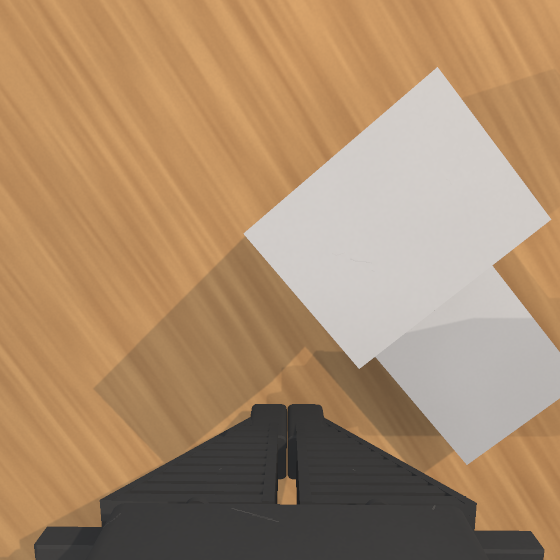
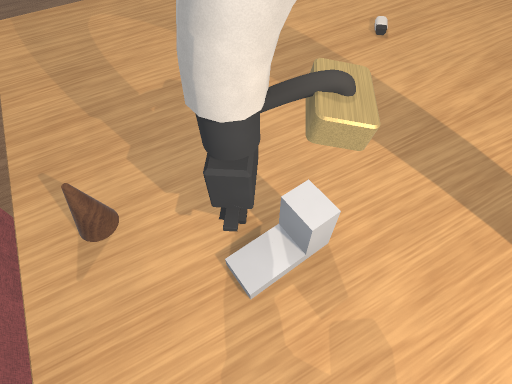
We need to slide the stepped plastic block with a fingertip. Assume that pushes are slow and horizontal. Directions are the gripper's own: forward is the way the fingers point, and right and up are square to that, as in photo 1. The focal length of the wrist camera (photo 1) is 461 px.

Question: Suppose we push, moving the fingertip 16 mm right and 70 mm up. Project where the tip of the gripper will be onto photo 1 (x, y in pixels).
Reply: (339, 204)

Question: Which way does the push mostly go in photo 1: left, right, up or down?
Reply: up

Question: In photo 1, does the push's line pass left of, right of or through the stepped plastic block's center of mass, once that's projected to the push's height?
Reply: Left of it

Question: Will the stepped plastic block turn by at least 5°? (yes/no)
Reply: yes

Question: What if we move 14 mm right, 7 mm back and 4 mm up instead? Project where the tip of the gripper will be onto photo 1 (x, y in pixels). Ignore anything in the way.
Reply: (332, 421)
